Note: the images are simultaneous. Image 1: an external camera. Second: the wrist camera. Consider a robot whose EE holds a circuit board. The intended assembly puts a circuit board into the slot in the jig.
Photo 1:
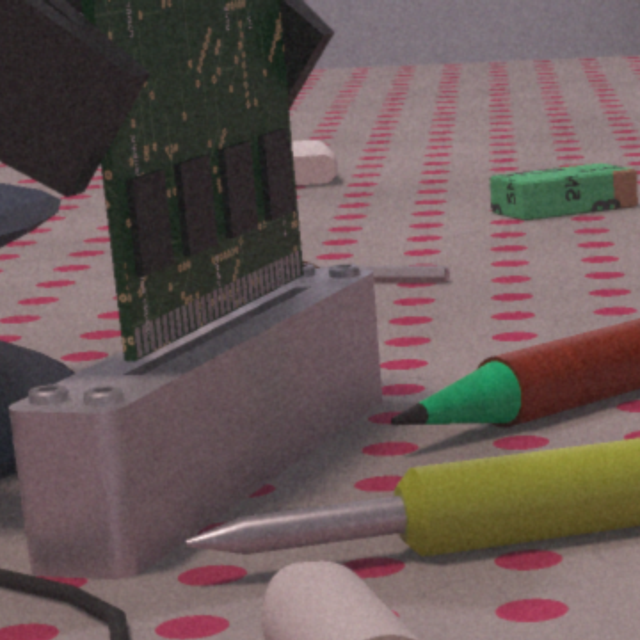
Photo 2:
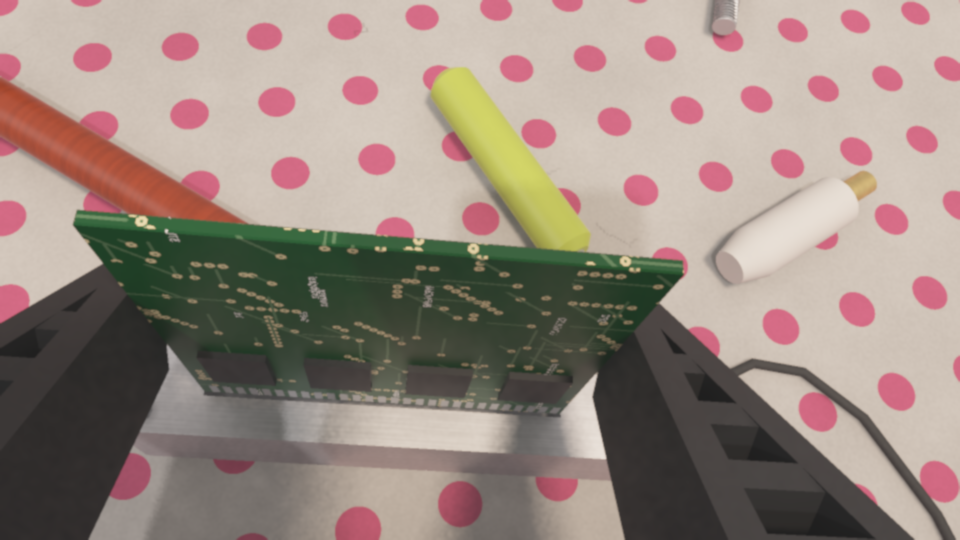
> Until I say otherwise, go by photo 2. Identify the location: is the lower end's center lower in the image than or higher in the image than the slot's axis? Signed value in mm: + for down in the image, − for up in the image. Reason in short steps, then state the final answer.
Lower end at (386, 398), slot at (386, 399)
Gap along the axis ≈ 1.6 mm
Pushed straight in, it lands at (386, 400)
Its miss has a component of 1.8 px down in the image
Scale that way ≈ 5.98 px/mm
Offset = 1.8 / 5.98 = 0.3 mm
Answer: 0.3
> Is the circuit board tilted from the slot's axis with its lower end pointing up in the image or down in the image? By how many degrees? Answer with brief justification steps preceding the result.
Lower end at (386, 398)
50 mm back along its center line: (389, 275)
If it were straight, that would be at (387, 272)
The difference has a component of 2.0 px down in the image
At about 8.85 px/mm, that's 2.0 / 8.85 = 0.2 mm
Its rear end leans asin(0.2 / 50) = 0° that way
Answer: 0 degrees
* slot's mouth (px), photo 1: (225, 327)
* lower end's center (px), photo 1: (221, 315)
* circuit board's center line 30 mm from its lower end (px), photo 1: (198, 86)
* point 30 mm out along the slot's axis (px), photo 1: (203, 99)
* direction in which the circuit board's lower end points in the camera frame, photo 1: [0.04, 0.93, 0.35]
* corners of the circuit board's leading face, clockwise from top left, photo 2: (211, 382), (554, 404), (554, 413), (210, 392)
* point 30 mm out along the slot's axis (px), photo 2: (387, 338)
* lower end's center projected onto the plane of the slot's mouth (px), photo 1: (223, 327)
